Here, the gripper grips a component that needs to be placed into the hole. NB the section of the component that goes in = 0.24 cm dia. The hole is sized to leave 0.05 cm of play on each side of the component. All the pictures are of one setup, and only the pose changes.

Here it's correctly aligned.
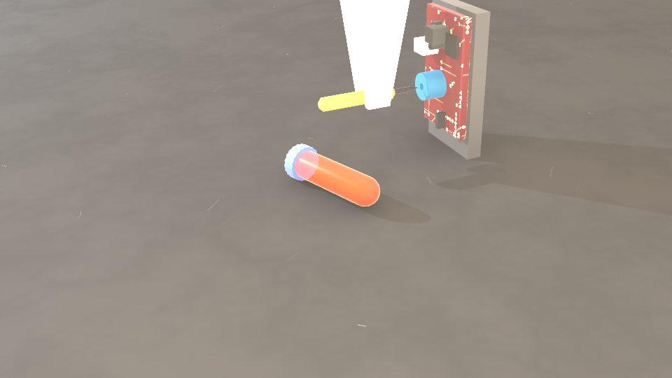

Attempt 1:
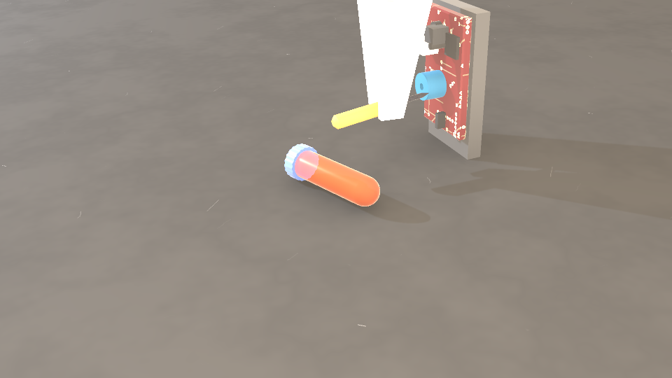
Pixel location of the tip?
(428, 93)
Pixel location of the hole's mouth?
(421, 86)
